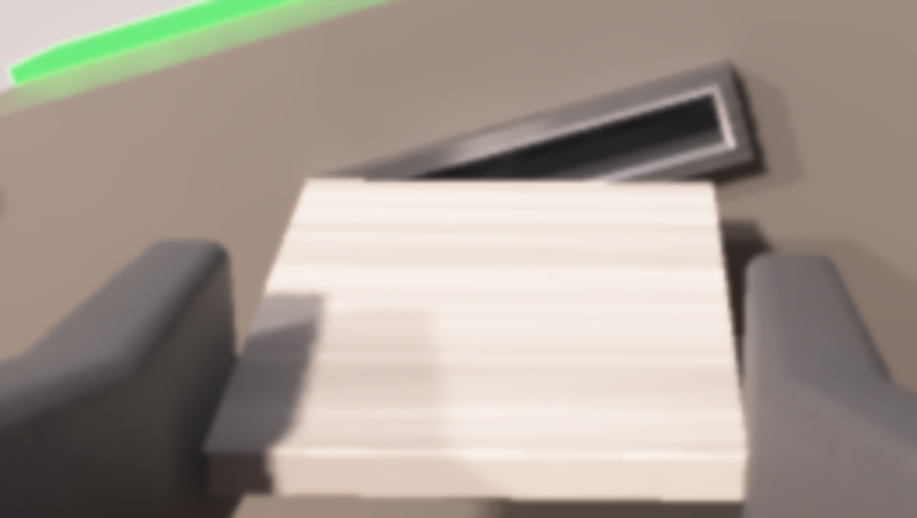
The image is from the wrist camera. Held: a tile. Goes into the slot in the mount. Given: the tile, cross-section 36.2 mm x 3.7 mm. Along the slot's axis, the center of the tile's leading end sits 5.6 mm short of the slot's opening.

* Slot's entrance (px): [524, 173]
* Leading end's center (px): [509, 200]
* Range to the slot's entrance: 16.0 cm
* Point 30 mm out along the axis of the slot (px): [495, 262]
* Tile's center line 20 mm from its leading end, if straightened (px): [488, 261]
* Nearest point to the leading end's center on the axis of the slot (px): [520, 187]
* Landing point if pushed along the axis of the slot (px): [514, 185]
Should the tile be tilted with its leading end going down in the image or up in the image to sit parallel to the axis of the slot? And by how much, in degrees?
10° down
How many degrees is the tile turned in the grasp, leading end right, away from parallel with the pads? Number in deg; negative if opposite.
-3
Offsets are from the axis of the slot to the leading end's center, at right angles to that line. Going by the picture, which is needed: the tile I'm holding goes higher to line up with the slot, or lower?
higher
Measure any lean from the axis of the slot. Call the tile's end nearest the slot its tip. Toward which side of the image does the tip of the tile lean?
Left
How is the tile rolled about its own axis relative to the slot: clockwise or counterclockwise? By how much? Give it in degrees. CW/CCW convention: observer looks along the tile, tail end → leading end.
17° clockwise
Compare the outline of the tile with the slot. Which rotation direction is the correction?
Counterclockwise
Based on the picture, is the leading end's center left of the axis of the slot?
Yes
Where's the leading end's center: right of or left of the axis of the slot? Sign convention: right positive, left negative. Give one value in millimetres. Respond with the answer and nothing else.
-0.9
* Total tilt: 10°
